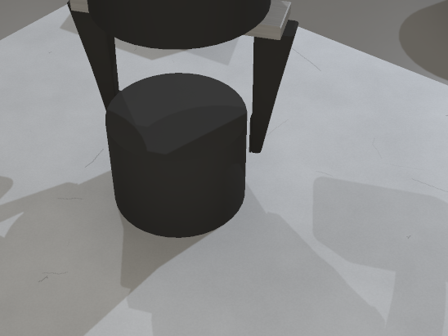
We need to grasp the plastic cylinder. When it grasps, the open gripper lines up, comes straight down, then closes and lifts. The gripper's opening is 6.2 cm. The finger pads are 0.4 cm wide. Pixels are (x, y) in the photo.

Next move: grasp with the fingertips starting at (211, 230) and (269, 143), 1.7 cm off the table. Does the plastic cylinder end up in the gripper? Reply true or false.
false
